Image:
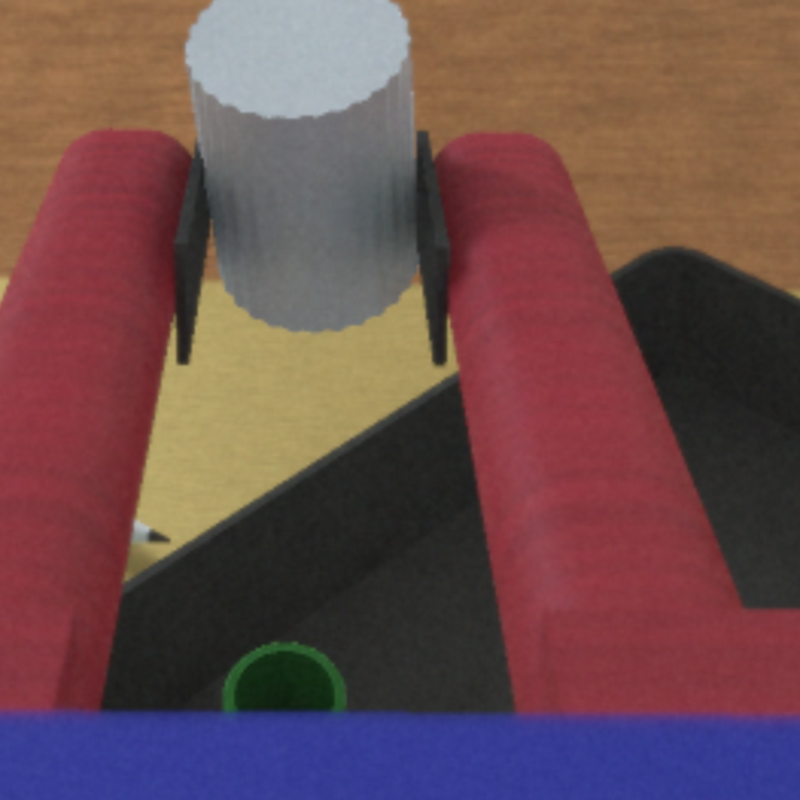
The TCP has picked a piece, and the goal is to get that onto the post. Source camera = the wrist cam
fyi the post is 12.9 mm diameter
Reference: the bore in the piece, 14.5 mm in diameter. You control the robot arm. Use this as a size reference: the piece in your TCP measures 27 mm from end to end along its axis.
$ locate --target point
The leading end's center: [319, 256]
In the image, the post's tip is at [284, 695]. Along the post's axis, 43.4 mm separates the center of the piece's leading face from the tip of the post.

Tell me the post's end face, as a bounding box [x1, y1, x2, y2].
[222, 641, 346, 752]
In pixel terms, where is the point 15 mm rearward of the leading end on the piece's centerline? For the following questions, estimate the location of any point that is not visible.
[307, 144]
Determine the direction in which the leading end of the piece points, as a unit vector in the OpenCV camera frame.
[0.06, 0.71, 0.70]
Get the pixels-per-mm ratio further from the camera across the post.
8.6
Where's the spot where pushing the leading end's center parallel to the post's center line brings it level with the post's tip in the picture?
[315, 518]
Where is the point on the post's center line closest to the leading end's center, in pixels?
[282, 440]
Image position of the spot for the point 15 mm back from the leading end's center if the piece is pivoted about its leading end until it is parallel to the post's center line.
[320, 144]
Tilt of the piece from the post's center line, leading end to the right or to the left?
Right
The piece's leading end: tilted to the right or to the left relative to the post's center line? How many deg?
4.4° right
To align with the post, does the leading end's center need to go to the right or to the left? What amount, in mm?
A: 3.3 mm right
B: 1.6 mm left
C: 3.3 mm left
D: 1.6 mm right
C
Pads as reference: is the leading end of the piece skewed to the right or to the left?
Right
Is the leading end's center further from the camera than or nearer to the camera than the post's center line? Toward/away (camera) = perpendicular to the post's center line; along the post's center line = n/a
Further
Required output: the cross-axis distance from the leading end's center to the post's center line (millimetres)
22.5
